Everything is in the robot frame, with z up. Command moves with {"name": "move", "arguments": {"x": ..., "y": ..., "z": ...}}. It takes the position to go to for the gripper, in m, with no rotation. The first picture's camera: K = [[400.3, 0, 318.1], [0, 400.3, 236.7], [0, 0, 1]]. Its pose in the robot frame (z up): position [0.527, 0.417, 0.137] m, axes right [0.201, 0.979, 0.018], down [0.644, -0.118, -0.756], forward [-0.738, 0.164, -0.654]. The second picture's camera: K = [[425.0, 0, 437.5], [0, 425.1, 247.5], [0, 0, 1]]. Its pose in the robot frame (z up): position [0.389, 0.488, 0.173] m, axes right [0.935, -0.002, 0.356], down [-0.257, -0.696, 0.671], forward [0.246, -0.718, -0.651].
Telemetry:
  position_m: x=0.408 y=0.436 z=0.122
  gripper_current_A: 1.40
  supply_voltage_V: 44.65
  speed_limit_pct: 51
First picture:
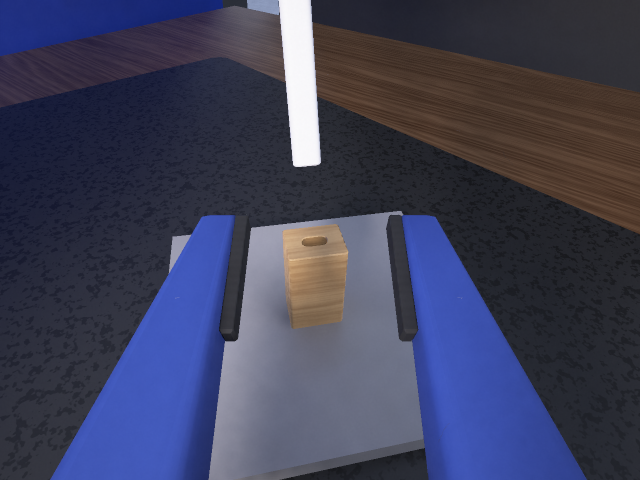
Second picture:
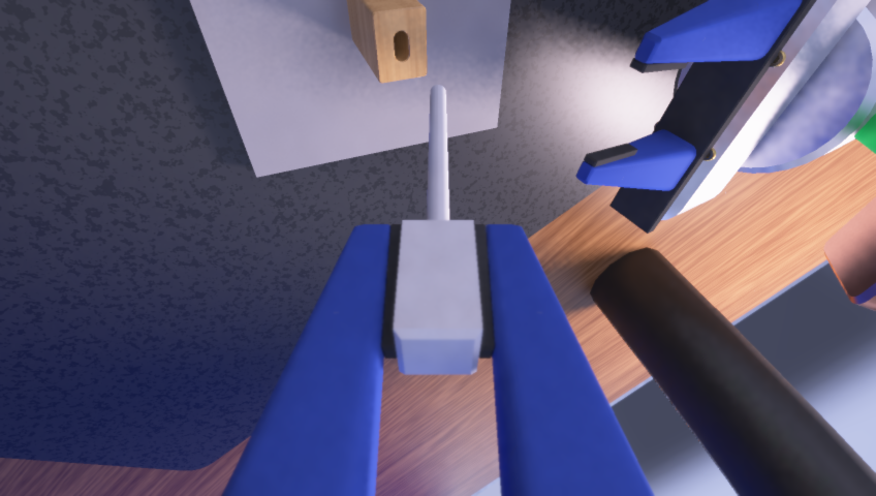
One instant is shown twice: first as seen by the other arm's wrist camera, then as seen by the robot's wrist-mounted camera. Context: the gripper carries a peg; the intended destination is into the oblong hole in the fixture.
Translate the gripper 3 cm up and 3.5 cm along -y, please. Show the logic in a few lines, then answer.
Now at x=0.408 y=0.436 z=0.122
Move by x=0.000 y=-0.035 z=0.030
x: 0.408 + 0.000 = 0.408
y: 0.436 - 0.035 = 0.401
z: 0.122 + 0.030 = 0.152
=> {"name": "move", "arguments": {"x": 0.408, "y": 0.401, "z": 0.152}}
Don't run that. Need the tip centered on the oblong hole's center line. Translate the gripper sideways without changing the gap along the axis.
{"name": "move", "arguments": {"x": 0.408, "y": 0.439, "z": 0.122}}
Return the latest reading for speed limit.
51%
